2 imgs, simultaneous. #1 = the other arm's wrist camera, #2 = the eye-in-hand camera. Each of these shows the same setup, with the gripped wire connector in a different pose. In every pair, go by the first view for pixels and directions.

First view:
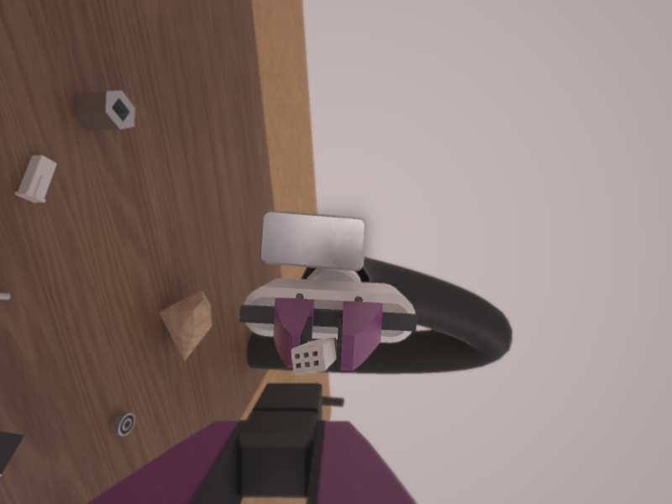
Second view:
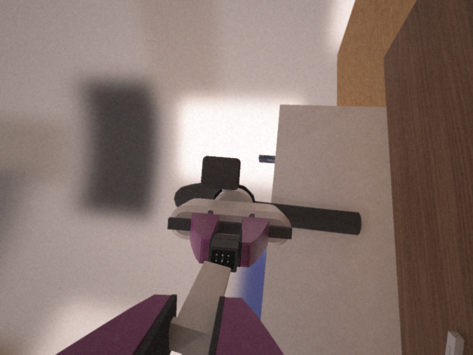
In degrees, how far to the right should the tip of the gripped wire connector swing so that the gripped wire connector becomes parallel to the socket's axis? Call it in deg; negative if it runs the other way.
9

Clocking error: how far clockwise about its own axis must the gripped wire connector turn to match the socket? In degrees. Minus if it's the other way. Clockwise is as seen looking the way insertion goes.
-9

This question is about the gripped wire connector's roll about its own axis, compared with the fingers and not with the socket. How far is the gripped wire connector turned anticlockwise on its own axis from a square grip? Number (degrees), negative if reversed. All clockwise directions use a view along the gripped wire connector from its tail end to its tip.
-11

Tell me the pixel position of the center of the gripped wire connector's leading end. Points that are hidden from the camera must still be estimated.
[308, 359]

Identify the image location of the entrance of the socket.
[293, 406]

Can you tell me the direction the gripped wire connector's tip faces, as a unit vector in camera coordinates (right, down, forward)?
[-0.11, -0.20, -0.97]

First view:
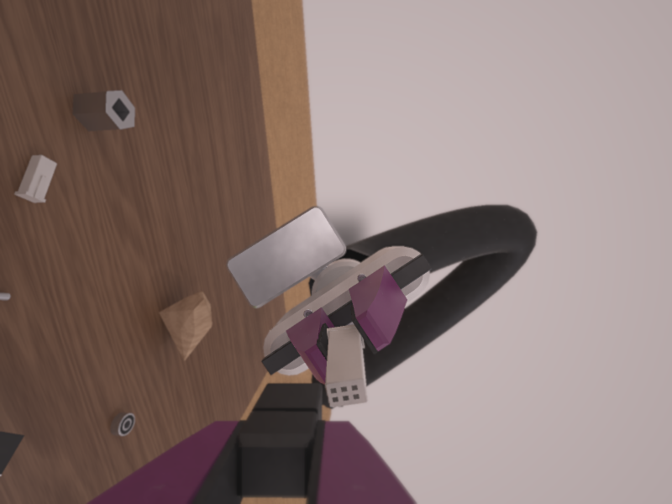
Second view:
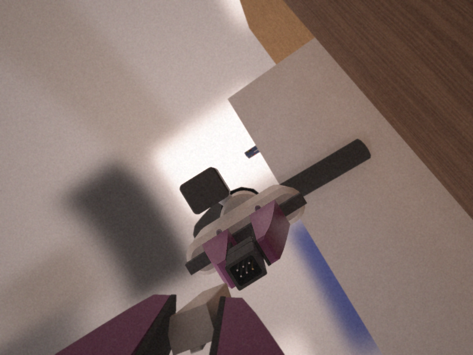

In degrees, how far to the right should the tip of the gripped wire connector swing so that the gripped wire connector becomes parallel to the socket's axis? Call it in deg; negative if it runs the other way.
-3

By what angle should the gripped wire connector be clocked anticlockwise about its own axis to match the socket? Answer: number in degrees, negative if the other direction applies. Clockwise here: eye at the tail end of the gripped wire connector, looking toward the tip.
10

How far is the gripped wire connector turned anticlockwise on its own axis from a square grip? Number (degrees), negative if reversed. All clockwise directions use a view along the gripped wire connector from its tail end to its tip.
23

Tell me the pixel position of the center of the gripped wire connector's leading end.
[346, 393]

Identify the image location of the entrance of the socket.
[293, 406]

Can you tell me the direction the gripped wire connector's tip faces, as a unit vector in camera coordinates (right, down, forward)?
[0.00, 0.27, -0.96]

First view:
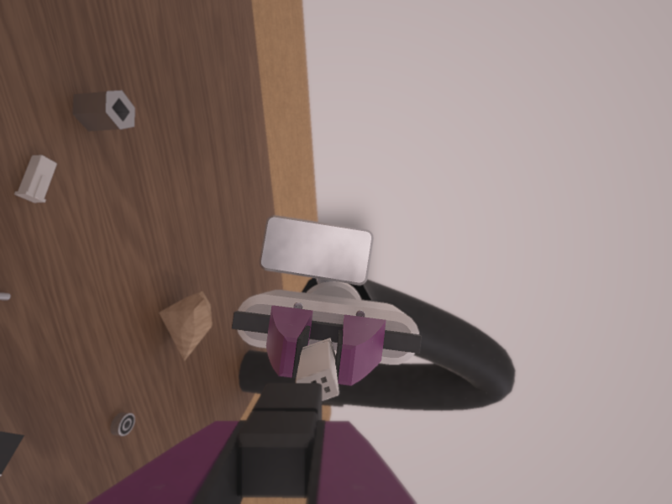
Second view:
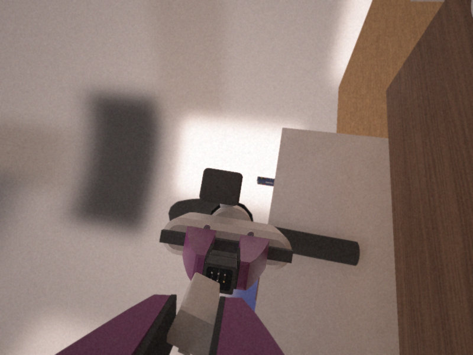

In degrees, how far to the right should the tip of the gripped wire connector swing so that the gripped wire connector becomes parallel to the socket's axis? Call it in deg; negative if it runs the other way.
-4

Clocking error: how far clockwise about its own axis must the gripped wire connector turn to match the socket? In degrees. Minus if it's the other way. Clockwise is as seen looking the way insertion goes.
-18

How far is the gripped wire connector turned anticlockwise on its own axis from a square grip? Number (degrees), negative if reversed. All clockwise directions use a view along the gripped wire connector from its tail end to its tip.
-25

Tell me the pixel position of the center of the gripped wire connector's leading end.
[317, 387]

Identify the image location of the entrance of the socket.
[293, 406]

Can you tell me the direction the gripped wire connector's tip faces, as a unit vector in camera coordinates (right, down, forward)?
[0.06, 0.00, -1.00]

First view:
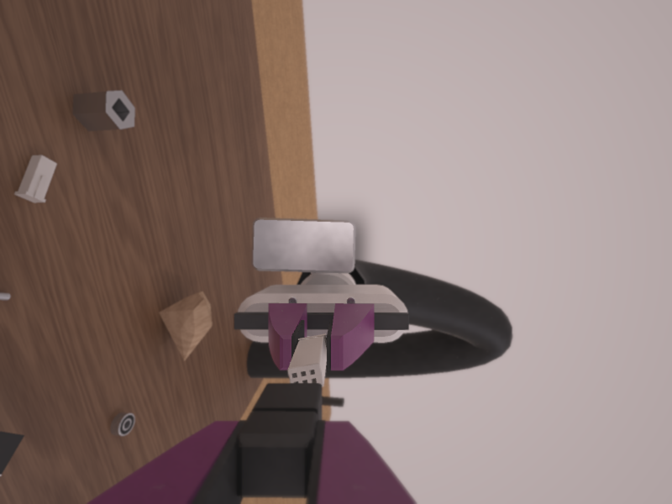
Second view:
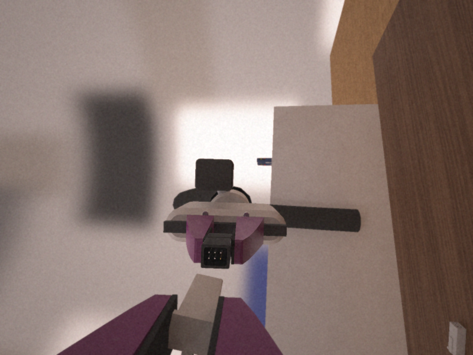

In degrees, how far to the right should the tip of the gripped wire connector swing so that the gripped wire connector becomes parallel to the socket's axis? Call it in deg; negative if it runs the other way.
-1

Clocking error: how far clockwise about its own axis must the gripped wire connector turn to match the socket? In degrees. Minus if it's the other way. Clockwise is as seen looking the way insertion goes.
-11

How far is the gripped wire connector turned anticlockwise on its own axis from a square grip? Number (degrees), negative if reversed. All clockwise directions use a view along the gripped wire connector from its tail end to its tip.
-11

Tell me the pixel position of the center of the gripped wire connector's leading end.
[305, 377]

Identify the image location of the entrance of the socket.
[293, 406]

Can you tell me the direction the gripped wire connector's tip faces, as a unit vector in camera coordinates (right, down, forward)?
[0.00, 0.05, -1.00]
